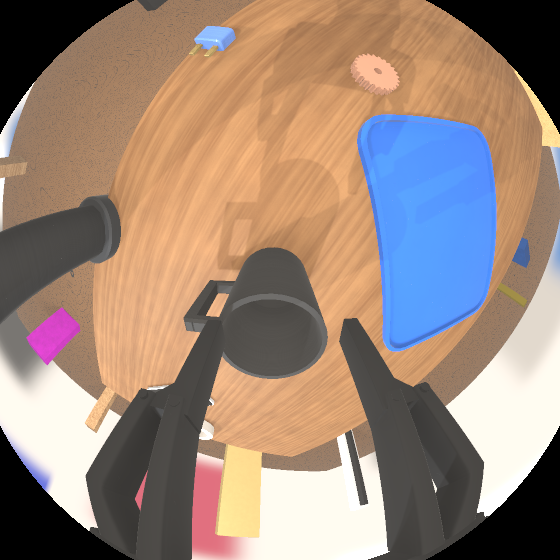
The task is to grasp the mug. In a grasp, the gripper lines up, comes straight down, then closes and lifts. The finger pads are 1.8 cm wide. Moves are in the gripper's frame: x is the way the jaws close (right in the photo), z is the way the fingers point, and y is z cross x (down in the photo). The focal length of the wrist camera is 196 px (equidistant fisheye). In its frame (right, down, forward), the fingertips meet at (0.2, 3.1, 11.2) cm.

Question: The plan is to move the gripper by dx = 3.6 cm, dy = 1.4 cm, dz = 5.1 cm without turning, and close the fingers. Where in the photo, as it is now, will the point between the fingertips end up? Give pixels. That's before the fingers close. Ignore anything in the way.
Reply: (323, 307)

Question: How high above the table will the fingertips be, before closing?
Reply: 5.4 cm

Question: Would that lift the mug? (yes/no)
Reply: yes

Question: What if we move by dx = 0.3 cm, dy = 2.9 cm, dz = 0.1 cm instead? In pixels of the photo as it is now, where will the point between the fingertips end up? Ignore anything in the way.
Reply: (287, 364)

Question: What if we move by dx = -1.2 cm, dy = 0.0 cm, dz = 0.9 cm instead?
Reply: (264, 324)
